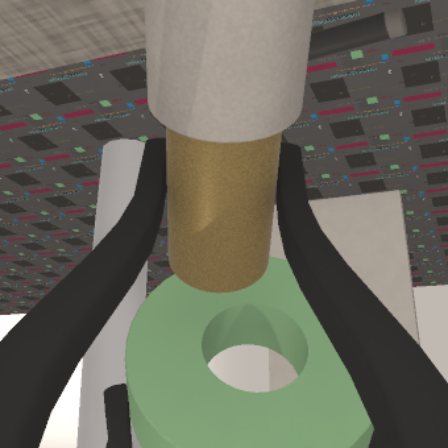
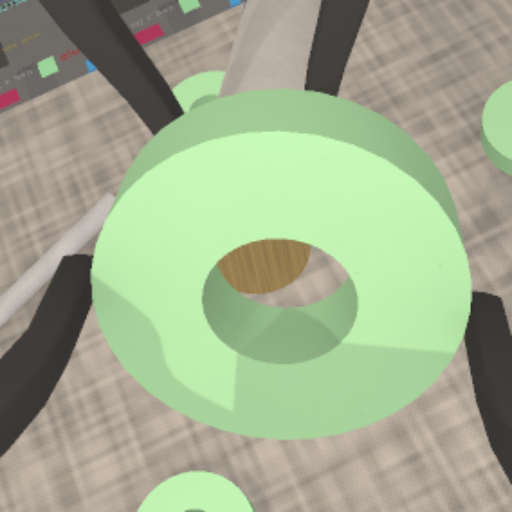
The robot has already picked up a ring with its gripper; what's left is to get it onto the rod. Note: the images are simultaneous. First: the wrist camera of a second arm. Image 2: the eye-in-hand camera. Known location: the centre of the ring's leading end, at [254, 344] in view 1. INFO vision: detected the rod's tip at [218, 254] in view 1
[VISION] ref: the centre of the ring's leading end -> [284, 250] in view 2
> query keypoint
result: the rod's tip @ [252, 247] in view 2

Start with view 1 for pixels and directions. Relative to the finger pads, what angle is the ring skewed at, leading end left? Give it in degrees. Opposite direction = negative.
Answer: 0
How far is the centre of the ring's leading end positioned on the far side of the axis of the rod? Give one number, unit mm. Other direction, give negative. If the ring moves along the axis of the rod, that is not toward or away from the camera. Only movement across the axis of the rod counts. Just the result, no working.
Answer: -8.3
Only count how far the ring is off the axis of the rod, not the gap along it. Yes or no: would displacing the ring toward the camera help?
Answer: No
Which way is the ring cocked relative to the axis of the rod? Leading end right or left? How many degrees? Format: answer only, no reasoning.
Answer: 0 deg
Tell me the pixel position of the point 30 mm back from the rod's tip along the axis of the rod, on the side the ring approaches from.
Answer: [214, 351]
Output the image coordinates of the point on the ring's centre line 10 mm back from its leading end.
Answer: [252, 375]
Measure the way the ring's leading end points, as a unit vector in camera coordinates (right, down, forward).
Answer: [0.03, -0.84, -0.54]
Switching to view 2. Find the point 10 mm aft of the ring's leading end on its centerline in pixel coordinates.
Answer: [281, 289]
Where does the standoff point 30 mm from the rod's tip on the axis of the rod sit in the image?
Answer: [235, 359]
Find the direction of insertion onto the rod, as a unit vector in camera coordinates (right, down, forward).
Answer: [0.05, -0.56, 0.83]
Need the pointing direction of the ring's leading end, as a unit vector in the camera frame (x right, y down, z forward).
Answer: [0.05, -0.56, 0.83]
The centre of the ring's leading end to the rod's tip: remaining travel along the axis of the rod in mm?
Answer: 16.1 mm
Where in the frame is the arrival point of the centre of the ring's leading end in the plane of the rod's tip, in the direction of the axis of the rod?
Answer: [289, 198]
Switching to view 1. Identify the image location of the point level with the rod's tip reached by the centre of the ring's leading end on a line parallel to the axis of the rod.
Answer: [260, 289]
